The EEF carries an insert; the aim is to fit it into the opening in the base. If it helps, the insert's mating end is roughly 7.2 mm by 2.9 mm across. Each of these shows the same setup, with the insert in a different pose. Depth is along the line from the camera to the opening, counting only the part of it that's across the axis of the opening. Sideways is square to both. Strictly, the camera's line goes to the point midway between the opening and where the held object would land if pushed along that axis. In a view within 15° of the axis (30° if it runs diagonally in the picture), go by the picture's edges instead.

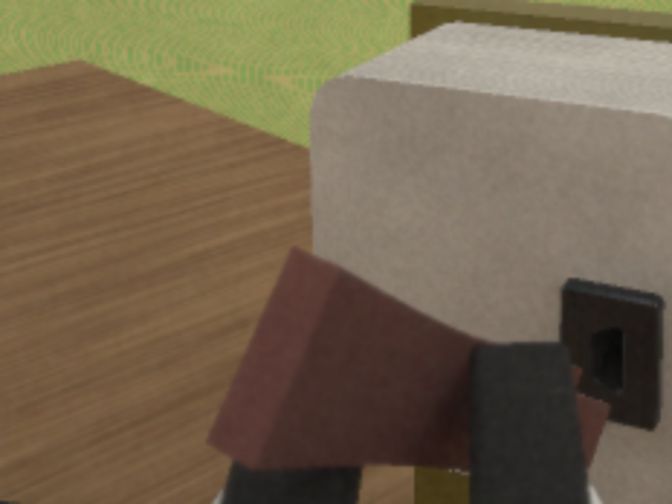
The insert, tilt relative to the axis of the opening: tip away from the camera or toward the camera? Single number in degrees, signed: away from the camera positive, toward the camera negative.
31

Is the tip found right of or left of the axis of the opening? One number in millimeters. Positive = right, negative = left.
2.5
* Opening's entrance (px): (606, 359)

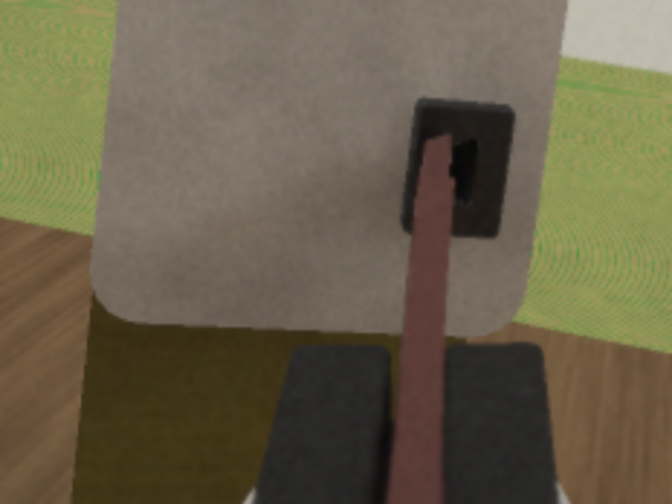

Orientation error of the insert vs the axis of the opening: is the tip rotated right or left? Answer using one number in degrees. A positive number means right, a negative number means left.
13

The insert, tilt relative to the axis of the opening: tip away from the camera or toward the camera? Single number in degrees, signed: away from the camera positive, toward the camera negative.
0

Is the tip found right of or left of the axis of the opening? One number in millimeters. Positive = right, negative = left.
-1.8
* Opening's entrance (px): (459, 172)

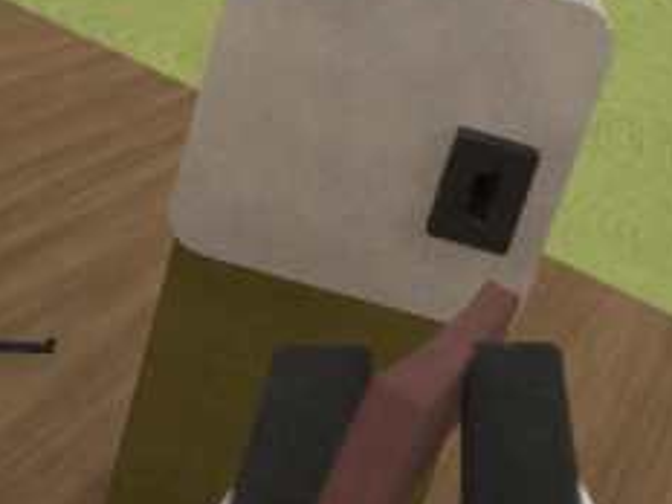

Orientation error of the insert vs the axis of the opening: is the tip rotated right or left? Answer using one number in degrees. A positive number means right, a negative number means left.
7

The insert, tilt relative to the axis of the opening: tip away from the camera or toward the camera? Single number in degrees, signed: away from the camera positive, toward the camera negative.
25

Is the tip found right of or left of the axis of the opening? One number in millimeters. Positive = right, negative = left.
1.6
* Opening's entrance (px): (482, 196)

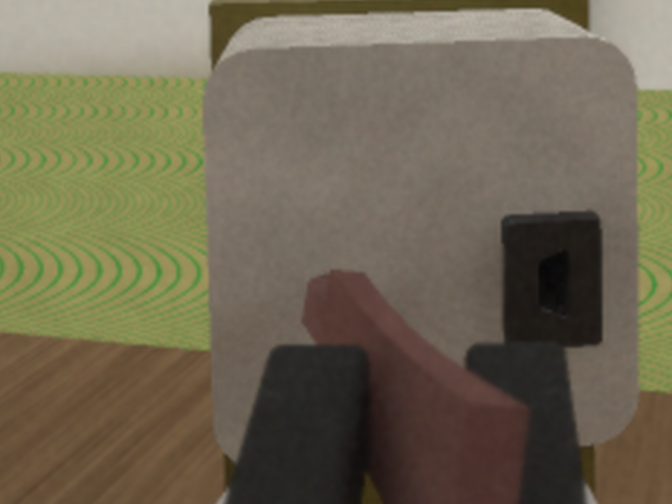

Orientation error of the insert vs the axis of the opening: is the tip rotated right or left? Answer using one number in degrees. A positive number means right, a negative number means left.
-10

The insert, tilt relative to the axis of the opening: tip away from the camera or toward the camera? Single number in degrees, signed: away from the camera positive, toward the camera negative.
8

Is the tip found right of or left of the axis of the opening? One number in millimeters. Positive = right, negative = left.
-28.0
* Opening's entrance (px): (554, 284)

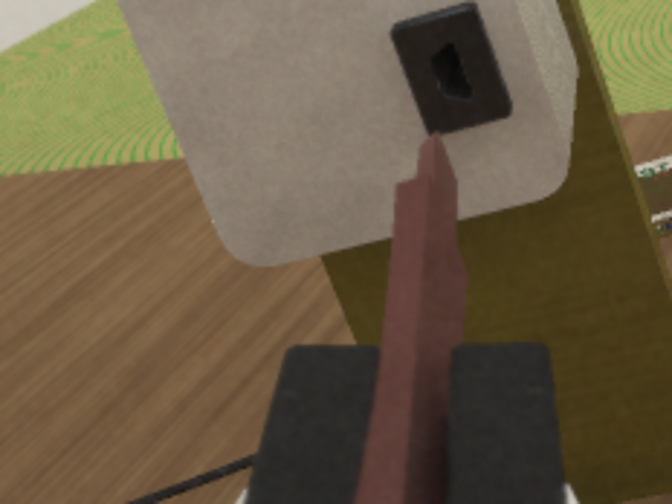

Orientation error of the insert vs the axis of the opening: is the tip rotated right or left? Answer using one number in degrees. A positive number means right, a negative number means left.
-6

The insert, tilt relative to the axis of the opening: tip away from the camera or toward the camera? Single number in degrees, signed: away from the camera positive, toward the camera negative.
4

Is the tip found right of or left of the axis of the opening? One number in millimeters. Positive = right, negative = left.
2.1
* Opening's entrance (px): (450, 74)

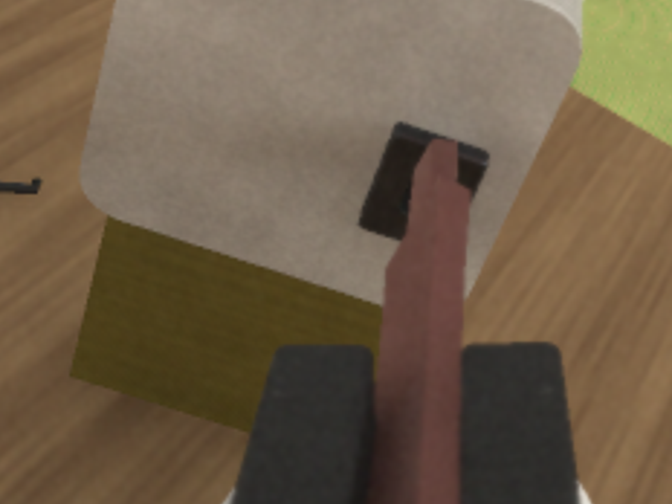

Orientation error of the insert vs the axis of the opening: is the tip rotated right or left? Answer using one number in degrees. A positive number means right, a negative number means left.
-3

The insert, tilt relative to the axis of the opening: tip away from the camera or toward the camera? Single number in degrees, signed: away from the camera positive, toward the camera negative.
16

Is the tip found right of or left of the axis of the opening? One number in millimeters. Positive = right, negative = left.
0.6
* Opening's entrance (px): (420, 197)

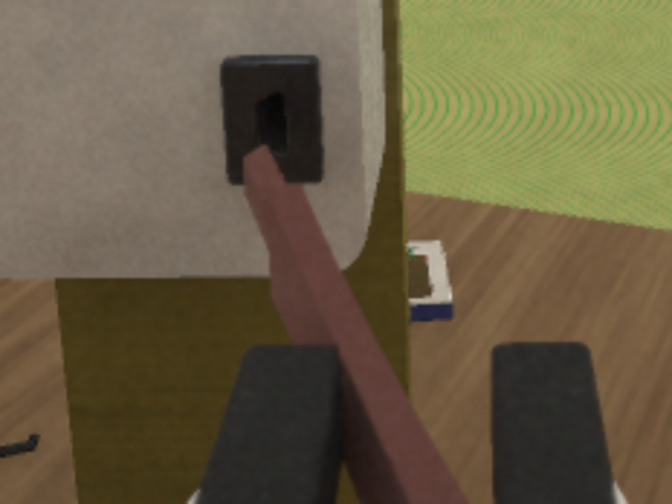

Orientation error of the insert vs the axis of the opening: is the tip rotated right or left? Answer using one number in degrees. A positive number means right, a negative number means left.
-19

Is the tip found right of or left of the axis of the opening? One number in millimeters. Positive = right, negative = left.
0.9
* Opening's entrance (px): (271, 124)

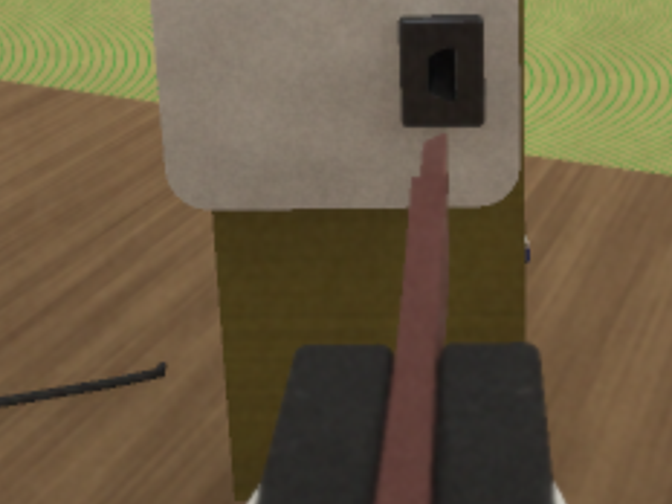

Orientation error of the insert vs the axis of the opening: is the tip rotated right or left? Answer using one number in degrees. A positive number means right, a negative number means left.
0

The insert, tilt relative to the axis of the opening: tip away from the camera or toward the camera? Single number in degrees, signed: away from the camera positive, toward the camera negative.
0

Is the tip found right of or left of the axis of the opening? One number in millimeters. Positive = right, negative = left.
0.0
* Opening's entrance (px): (441, 74)
